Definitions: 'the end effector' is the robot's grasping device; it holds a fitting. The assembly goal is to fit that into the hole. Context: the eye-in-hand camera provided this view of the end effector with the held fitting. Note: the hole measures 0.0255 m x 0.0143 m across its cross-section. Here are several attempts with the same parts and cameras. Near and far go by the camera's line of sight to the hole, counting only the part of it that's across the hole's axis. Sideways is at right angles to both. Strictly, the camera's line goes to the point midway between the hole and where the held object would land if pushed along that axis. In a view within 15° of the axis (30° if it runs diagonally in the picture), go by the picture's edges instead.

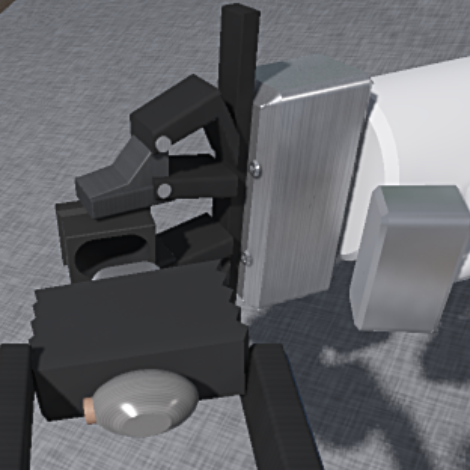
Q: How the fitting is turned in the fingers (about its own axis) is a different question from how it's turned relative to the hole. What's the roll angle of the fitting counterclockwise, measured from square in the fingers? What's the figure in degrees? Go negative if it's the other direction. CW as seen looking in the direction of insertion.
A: 10
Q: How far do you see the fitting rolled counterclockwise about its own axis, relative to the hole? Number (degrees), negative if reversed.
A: 4
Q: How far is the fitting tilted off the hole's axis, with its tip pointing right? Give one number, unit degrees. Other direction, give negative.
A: 4
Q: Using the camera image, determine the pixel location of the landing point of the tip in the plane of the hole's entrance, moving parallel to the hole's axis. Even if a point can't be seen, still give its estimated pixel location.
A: (119, 255)

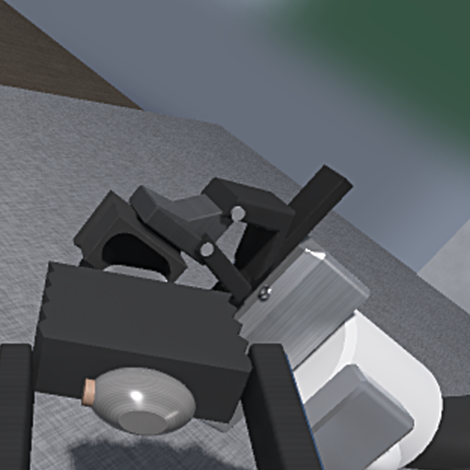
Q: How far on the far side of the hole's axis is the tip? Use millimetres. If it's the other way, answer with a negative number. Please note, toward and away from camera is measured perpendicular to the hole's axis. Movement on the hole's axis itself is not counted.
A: 1.4
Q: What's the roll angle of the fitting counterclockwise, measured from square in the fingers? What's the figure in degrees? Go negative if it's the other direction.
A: -10
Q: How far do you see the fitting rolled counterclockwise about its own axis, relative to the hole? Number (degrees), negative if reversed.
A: 27
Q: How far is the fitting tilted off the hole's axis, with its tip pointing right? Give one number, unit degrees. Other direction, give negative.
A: 7
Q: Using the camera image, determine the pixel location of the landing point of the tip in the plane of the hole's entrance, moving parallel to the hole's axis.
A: (128, 271)

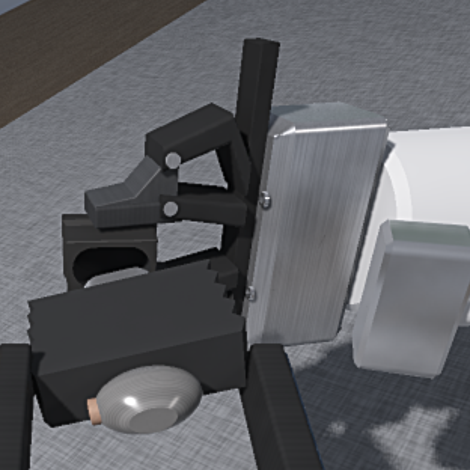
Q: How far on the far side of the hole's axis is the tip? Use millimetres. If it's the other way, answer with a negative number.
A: 2.6
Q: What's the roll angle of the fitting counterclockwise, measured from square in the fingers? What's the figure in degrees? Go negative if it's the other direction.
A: 13
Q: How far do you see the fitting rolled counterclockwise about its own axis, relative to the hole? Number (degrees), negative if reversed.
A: 11
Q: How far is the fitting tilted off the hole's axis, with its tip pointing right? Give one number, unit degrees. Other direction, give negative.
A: -3
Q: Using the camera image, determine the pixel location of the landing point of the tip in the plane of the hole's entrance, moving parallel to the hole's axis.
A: (116, 274)

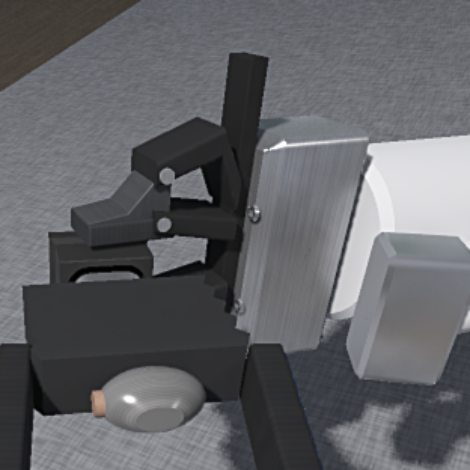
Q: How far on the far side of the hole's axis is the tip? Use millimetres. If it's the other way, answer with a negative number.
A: 0.2
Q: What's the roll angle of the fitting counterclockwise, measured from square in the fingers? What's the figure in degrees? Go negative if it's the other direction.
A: 0
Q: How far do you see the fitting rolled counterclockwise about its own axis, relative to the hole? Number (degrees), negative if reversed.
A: 0
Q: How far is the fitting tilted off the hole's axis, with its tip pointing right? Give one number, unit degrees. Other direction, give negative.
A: 0
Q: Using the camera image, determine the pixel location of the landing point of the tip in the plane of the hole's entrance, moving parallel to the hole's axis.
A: (106, 287)

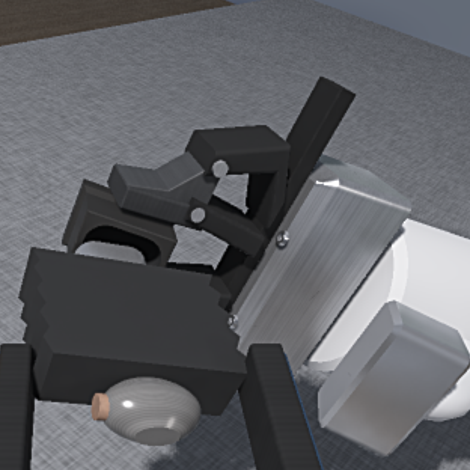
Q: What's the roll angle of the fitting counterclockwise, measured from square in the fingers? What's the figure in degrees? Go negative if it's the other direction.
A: -15
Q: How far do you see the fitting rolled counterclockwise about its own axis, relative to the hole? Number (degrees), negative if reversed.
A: 5
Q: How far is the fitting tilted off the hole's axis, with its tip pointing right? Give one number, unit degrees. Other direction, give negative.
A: -6
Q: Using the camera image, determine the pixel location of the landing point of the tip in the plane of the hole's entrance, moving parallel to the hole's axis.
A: (107, 253)

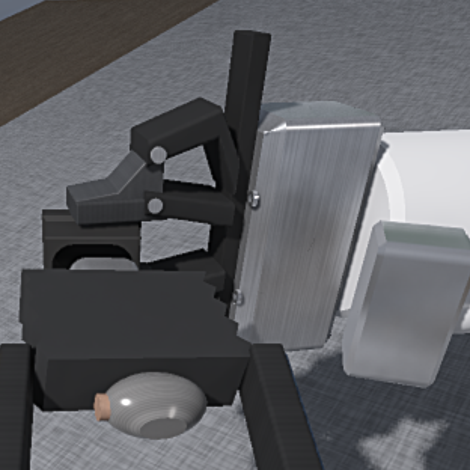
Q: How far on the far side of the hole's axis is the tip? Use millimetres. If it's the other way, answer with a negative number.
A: 1.7
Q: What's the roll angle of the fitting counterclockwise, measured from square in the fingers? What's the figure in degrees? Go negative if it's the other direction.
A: -6
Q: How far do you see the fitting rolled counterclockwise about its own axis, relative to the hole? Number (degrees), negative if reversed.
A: -6
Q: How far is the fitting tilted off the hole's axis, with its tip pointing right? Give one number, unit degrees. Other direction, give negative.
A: -9
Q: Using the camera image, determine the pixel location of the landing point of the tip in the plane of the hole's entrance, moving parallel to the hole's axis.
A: (102, 270)

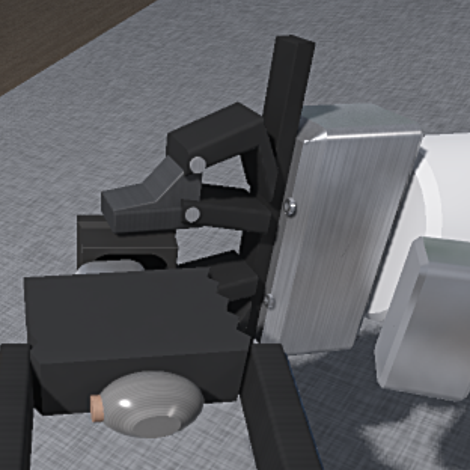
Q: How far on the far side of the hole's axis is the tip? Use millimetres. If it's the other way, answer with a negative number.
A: -1.1
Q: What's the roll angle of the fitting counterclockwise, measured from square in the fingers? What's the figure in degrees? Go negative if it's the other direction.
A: 0
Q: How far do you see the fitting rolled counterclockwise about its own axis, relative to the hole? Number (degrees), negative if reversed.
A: 0
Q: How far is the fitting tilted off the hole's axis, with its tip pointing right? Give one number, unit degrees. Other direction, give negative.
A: -6
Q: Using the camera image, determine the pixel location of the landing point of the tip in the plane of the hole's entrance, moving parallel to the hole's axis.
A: (109, 274)

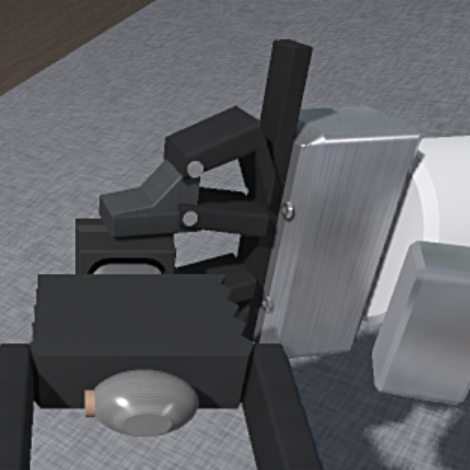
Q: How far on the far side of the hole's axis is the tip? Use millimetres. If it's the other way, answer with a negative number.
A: 0.0
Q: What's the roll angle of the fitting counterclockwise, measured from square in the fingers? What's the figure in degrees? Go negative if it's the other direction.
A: 0
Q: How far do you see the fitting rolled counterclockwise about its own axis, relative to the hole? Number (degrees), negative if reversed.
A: 0
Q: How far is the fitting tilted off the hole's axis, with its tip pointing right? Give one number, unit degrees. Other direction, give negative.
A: 0
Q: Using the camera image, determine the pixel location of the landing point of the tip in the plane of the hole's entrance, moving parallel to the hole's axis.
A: (126, 278)
